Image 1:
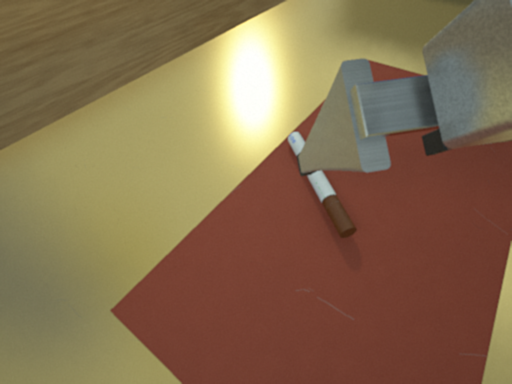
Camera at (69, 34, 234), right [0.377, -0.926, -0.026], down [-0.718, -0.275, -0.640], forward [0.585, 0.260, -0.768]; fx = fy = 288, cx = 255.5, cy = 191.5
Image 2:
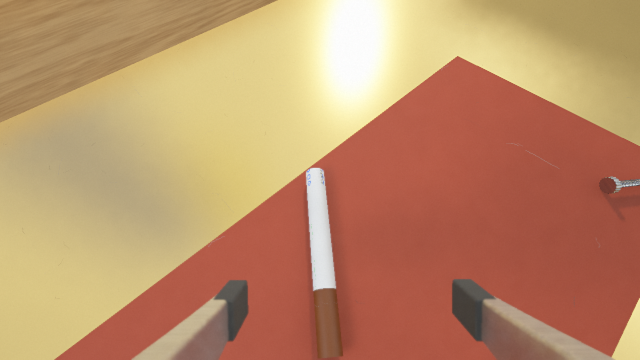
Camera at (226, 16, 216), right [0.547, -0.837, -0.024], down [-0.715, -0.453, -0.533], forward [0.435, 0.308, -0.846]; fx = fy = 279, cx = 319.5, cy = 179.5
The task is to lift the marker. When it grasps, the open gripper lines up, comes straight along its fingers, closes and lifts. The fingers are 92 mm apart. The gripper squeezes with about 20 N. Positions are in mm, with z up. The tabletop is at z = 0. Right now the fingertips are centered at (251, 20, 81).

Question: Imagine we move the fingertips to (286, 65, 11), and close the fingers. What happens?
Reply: It's held firmly, and lifts cleanly.
